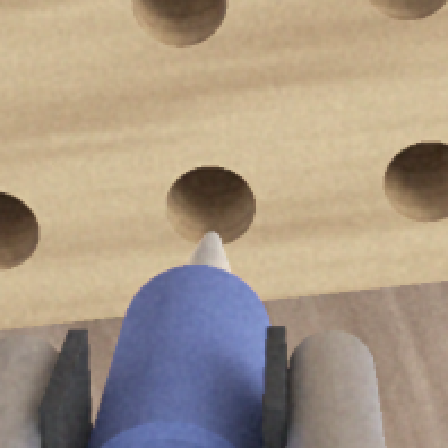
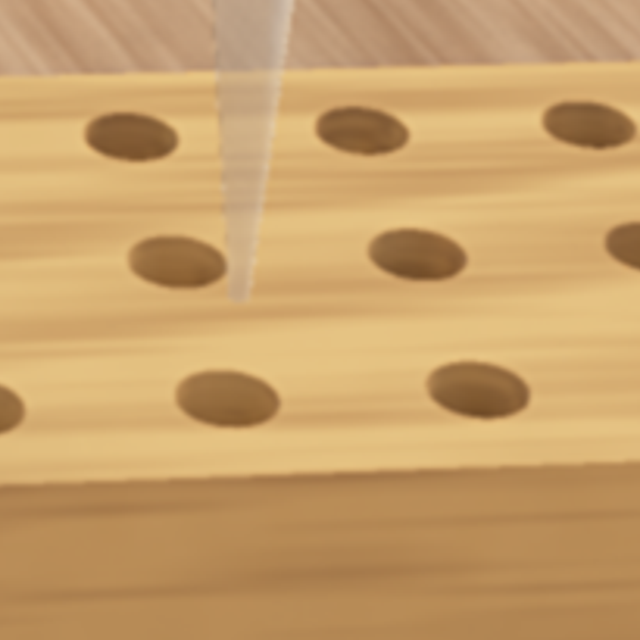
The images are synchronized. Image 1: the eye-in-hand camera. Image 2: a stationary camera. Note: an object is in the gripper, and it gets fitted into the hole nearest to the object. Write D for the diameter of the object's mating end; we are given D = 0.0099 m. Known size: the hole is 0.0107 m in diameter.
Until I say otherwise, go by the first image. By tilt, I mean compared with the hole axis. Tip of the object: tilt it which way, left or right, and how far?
2° to the left
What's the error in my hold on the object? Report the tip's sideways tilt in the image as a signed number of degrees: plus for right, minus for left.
2°
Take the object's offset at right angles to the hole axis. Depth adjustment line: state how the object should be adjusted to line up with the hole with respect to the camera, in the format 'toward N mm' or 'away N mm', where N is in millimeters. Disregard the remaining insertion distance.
away 1.4 mm
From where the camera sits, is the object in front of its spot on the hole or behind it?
in front
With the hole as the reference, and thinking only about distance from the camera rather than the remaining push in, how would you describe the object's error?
Closer to the camera than the target
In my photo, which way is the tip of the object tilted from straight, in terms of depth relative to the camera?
Away from the camera
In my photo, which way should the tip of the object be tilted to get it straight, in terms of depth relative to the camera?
Toward the camera
